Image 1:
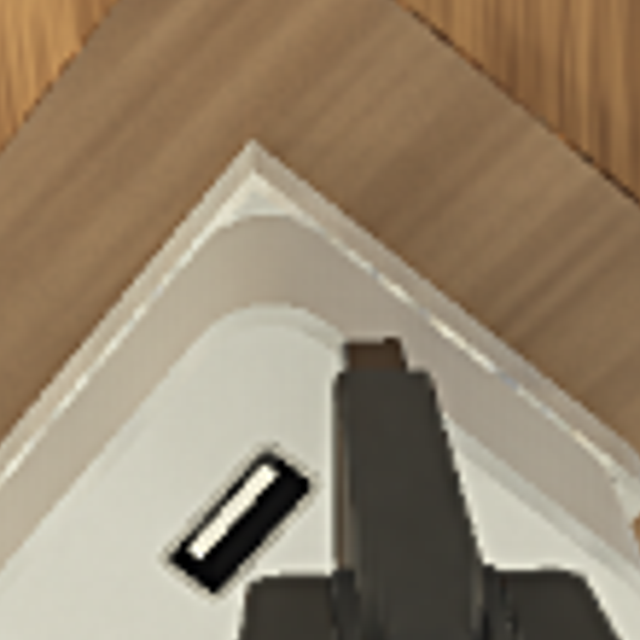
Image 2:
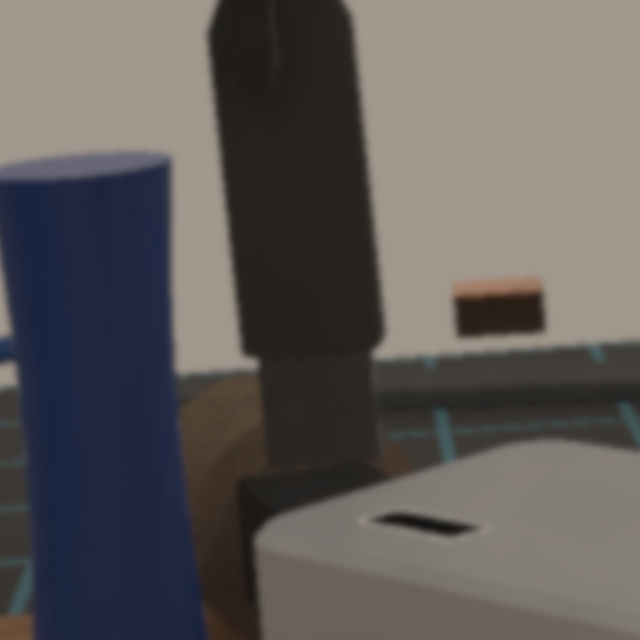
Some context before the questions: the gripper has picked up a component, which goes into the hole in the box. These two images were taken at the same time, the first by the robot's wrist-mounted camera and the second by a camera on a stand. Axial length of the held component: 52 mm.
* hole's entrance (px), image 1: [240, 522]
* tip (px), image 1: [370, 414]
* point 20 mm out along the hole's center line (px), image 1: [242, 627]
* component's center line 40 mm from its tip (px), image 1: [410, 623]
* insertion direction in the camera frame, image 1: [0.08, -0.45, 0.89]
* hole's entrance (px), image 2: [424, 524]
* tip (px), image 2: [326, 460]
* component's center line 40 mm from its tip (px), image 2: [286, 86]
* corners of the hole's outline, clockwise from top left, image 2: [362, 521], [398, 510], [487, 527], [451, 539]
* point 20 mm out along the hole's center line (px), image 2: [408, 330]
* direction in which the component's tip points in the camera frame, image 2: [0.11, 0.99, 0.06]
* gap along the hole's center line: 4.6 mm
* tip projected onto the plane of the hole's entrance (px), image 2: [330, 503]
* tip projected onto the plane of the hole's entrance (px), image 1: [367, 393]
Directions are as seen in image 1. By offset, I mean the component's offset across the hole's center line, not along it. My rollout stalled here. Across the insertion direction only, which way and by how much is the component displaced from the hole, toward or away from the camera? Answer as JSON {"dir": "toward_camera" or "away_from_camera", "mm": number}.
{"dir": "toward_camera", "mm": 9.9}
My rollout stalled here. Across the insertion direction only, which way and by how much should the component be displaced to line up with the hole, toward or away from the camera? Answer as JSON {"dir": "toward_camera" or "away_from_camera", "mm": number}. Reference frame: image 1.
{"dir": "away_from_camera", "mm": 9.9}
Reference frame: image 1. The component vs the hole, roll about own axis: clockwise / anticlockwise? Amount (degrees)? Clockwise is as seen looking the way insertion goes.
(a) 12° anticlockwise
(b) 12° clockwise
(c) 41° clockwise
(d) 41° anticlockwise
d
